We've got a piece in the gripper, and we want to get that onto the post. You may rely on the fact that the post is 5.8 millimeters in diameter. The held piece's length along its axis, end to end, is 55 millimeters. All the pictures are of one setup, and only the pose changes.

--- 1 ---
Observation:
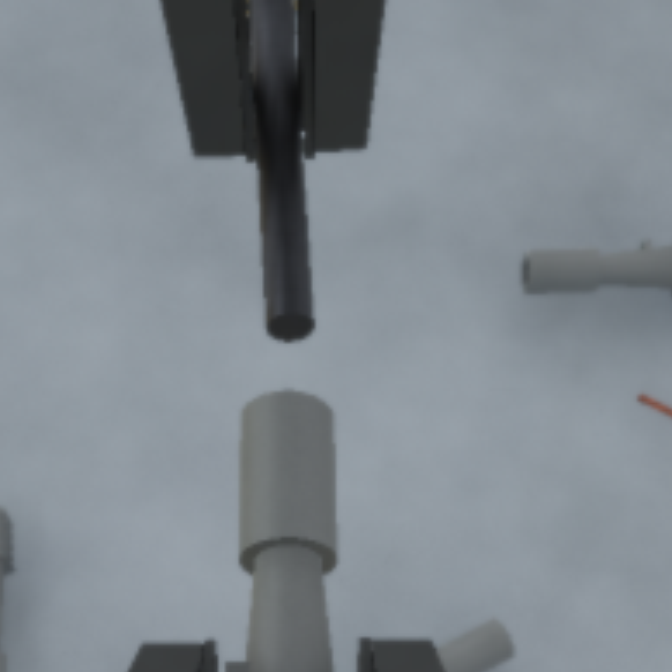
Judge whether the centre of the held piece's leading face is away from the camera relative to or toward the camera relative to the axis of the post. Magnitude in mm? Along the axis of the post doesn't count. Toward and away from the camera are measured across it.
away, 2 mm

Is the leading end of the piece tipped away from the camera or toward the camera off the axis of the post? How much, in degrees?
away, 3.7°
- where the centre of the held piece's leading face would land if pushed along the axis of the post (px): [282, 338]
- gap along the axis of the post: 10 mm

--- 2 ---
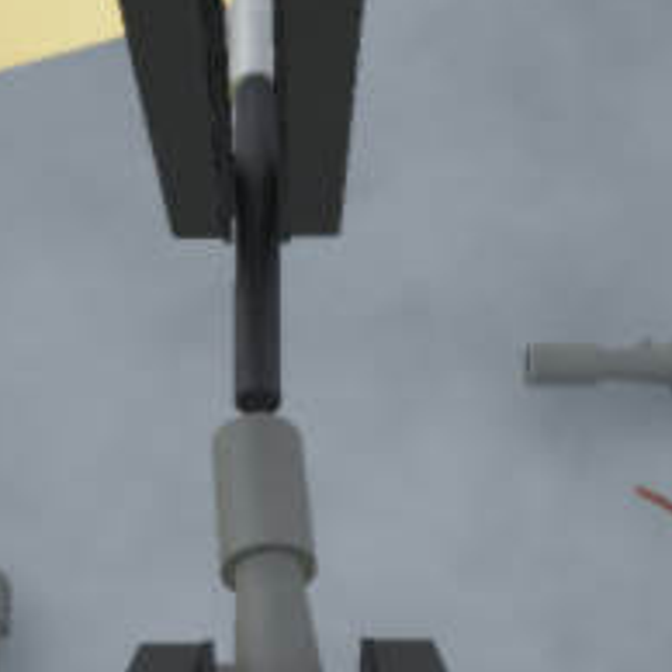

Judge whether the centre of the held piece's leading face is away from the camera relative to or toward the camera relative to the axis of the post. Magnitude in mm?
away, 1 mm

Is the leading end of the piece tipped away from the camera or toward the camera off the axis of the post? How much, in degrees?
away, 8.0°
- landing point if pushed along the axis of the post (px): [257, 409]
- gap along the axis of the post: 5 mm

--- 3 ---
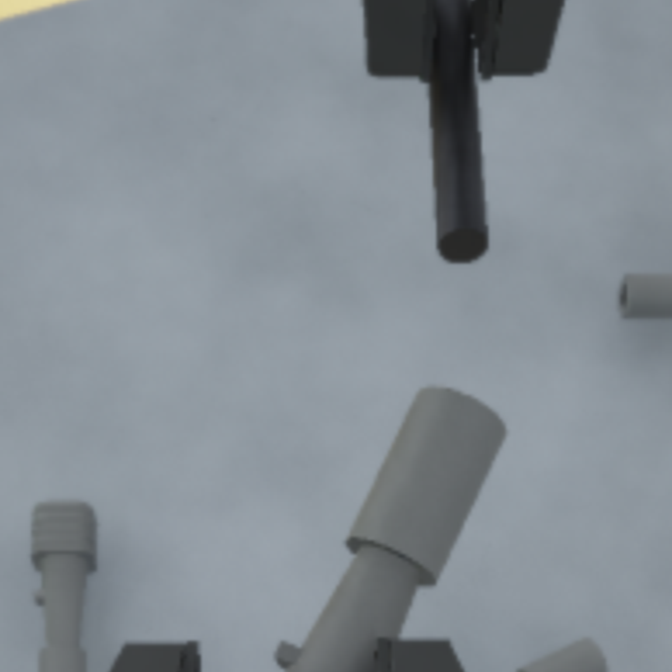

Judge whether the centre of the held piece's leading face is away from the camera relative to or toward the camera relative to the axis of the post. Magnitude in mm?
away, 4 mm

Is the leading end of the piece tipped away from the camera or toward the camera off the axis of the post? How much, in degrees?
toward, 8.1°
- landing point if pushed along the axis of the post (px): [453, 273]
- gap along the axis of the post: 19 mm

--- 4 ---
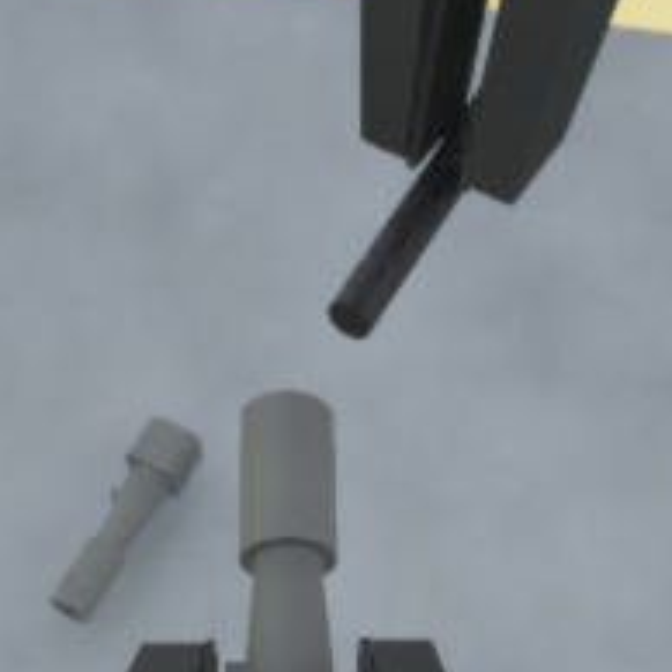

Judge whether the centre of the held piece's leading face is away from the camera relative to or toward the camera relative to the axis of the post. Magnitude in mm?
away, 3 mm
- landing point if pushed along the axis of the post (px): [343, 333]
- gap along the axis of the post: 13 mm

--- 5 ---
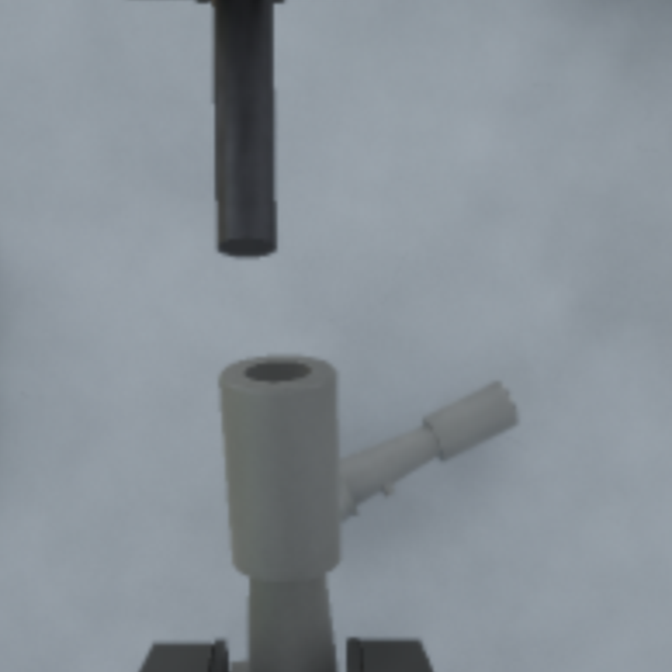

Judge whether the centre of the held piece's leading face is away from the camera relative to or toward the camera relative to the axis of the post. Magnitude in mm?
toward, 5 mm

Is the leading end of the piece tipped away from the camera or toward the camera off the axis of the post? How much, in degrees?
toward, 30.1°
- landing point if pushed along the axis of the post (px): [275, 230]
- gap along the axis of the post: 13 mm

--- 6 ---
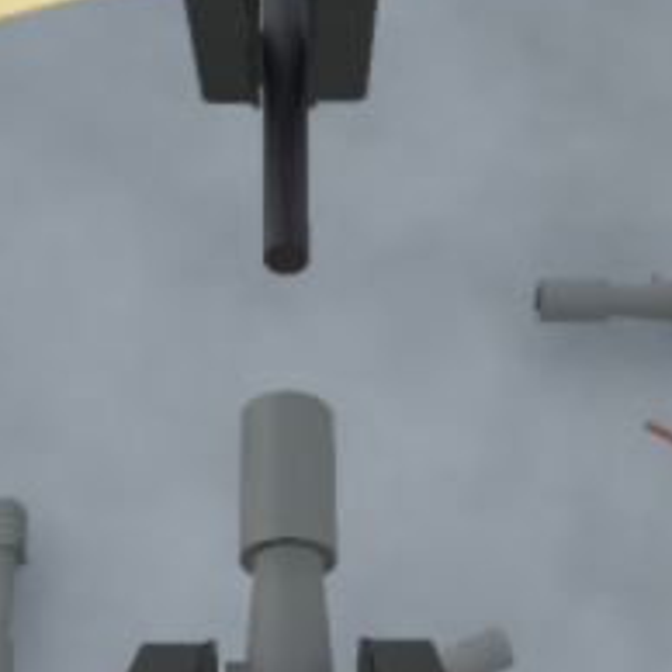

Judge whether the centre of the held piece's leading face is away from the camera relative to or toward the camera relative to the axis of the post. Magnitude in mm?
0 mm

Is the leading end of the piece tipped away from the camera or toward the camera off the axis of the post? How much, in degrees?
0.0°
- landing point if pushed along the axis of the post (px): [286, 259]
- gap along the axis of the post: 22 mm

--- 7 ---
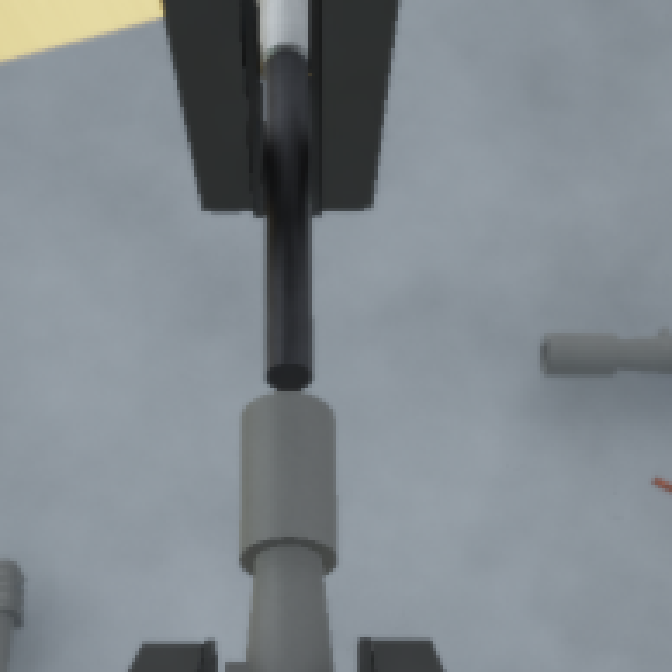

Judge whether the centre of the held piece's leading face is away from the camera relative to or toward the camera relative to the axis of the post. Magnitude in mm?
0 mm

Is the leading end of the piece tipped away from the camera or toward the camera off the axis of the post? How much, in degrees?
away, 0.1°
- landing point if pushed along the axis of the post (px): [287, 378]
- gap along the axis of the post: 5 mm

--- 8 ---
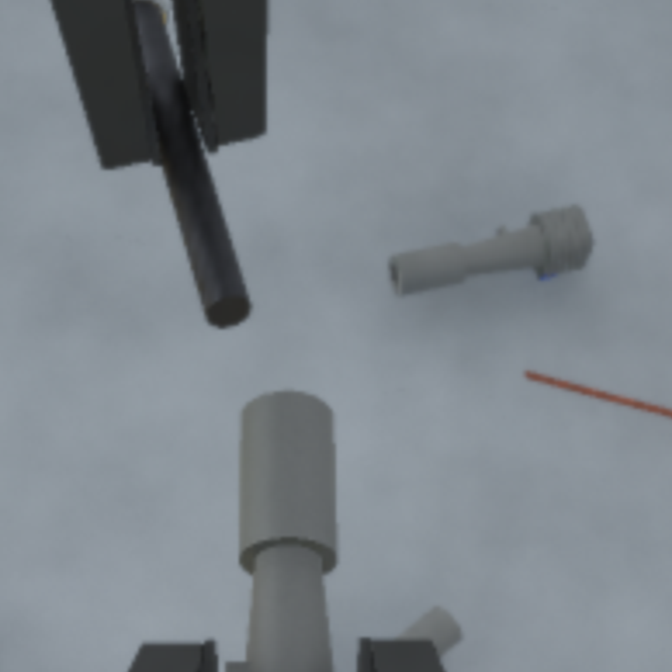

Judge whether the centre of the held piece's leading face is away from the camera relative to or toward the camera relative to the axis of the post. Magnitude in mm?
away, 1 mm

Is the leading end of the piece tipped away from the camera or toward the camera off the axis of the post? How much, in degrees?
away, 2.8°
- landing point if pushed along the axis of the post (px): [253, 307]
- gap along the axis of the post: 16 mm
